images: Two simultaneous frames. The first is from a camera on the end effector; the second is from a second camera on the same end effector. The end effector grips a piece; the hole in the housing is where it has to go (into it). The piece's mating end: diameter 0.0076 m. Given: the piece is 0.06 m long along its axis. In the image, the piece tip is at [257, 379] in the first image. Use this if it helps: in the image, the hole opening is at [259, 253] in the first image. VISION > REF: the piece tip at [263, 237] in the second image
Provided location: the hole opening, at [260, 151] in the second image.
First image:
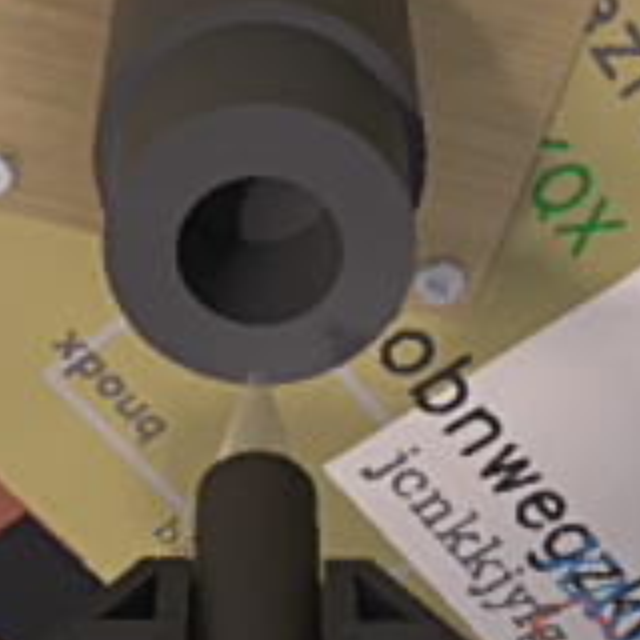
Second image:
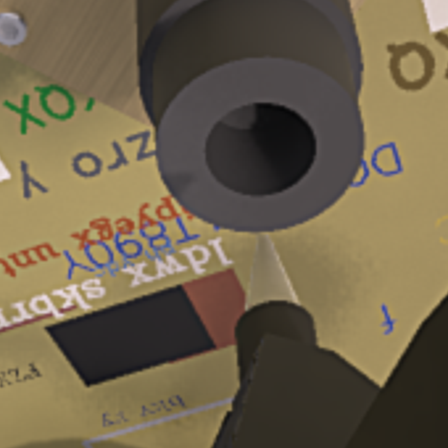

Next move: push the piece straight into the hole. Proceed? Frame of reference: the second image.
Yes. It's lined up and straight, so push it straight in.
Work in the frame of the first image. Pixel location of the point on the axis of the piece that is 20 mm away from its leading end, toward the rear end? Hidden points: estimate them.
[256, 526]
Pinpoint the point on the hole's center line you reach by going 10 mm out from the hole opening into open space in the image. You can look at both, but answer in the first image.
[259, 312]
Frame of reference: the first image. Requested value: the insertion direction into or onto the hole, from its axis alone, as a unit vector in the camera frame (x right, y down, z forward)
[-0.01, -0.70, 0.71]
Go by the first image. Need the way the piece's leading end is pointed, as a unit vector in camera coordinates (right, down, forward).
[-0.01, -0.70, 0.71]
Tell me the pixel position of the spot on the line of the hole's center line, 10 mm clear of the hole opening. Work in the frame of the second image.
[267, 197]
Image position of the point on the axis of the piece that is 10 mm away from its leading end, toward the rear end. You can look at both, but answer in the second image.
[270, 291]
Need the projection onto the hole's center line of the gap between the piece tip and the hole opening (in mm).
18
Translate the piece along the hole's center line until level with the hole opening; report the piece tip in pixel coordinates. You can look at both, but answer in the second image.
[252, 147]
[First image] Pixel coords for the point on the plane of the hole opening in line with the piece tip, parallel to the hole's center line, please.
[257, 266]
